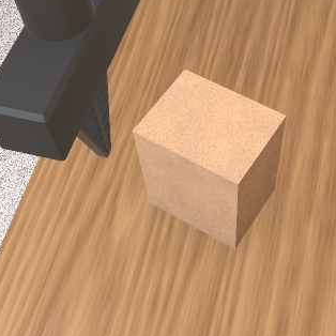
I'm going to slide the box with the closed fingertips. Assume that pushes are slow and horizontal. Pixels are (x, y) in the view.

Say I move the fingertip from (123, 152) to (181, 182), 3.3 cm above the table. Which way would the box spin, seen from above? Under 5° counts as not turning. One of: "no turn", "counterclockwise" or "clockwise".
counterclockwise
